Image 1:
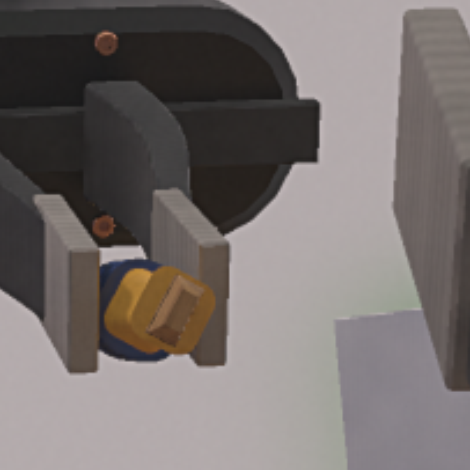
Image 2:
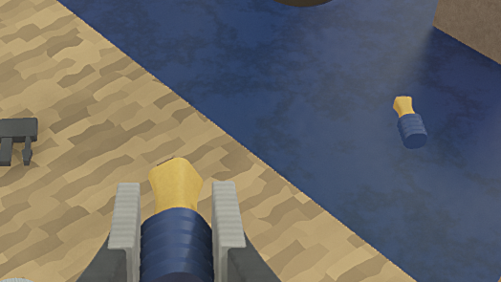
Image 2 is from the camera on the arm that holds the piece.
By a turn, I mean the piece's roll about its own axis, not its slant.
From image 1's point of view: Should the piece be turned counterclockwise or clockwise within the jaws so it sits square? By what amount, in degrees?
Counterclockwise, 31.1°
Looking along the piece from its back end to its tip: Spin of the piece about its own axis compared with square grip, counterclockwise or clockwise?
Counterclockwise
